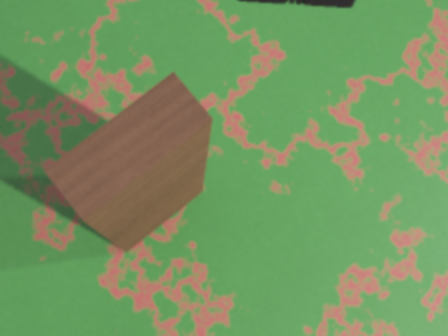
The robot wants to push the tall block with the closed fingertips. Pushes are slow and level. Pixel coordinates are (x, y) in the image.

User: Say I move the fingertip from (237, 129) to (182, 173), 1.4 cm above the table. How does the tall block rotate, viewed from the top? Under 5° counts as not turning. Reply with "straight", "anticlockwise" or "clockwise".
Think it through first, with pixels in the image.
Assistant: In the image, it goes mostly left.
The center of mass is at (144, 184). Projected to the push's height, it's at (151, 202).
The push's line passes through the center of mass.
Pushing left, through the center of mass, slides it with almost no turn.
Answer: straight
